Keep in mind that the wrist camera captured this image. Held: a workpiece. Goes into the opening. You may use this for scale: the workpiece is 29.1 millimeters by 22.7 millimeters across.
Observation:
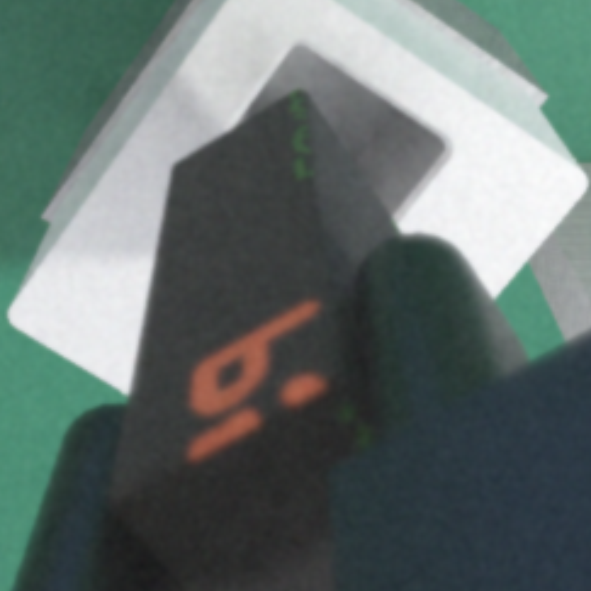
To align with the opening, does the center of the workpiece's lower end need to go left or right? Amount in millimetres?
7 mm right
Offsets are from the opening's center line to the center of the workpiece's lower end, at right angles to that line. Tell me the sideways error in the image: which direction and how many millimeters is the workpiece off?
Left, 7 mm
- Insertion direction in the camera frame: [0.01, -0.27, 0.96]
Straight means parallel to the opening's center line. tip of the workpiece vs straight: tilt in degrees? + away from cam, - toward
-2°
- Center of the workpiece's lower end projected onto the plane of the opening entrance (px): [289, 157]
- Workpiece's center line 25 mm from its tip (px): [295, 294]
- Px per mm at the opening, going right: 6.3
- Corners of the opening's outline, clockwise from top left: [297, 41], [451, 146], [363, 257], [211, 158]
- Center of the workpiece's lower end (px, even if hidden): [289, 204]
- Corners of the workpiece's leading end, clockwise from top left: [174, 166], [300, 90], [402, 240], [279, 310]
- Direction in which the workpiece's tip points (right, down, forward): [-0.01, -0.30, 0.95]
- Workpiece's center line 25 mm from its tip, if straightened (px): [291, 288]
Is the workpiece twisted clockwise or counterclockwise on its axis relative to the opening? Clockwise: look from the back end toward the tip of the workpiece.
Clockwise
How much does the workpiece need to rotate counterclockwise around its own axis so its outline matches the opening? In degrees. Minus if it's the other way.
22
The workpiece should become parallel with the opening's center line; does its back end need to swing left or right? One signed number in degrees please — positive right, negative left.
-1
